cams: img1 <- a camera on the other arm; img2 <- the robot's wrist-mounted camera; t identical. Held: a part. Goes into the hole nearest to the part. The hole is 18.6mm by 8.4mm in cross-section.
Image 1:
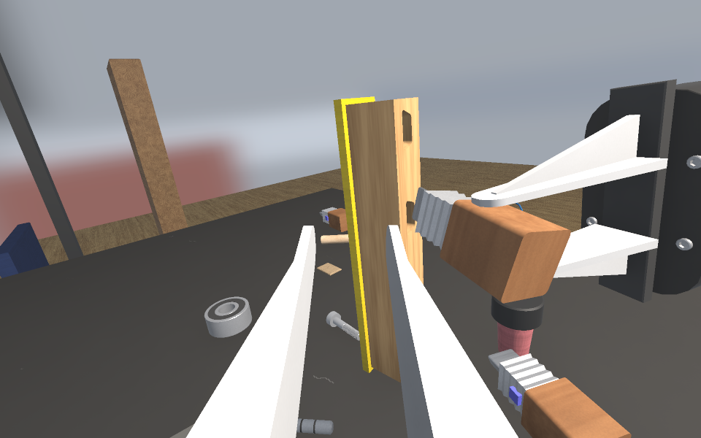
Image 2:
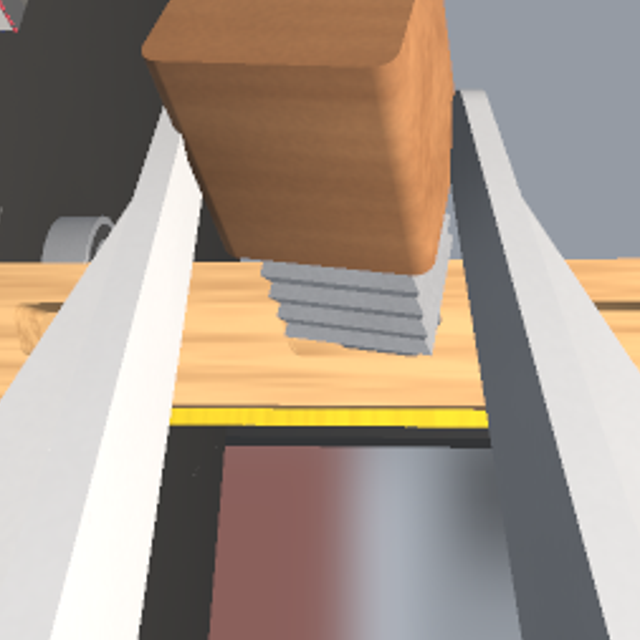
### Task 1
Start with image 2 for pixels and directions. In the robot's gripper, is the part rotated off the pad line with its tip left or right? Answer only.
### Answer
Right
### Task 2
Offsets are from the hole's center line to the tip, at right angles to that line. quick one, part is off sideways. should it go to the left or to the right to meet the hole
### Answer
to the left
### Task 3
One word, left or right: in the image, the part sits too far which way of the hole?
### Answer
right
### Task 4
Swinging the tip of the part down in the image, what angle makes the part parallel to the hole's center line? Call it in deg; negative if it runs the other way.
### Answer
-26
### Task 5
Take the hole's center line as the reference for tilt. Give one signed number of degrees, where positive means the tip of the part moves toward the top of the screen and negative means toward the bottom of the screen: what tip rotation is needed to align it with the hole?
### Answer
26
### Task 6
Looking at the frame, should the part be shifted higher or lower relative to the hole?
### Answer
Higher
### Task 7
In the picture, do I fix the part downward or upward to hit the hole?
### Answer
Fix it upward in the picture.
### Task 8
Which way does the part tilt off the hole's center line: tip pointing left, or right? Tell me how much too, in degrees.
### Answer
Right, 6°
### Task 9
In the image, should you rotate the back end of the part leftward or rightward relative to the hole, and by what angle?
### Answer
Rightward, 6°
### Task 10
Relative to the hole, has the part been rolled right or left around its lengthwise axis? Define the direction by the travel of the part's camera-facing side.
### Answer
Left
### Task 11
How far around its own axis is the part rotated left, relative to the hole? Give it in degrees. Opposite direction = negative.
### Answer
10
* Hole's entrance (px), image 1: [410, 216]
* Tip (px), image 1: [420, 202]
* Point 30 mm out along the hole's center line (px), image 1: [467, 225]
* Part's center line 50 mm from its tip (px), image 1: [498, 245]
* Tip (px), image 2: [383, 332]
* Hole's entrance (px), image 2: [335, 328]
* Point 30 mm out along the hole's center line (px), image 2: [318, 303]
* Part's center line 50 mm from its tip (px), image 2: [322, 97]
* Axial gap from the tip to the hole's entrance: 5 mm
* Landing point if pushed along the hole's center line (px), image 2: [384, 336]
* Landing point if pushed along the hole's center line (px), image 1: [411, 201]
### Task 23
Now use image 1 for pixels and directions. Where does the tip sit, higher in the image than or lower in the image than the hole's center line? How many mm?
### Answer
Higher, 8 mm
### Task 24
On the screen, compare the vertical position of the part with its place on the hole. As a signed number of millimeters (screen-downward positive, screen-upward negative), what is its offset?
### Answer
-8 mm
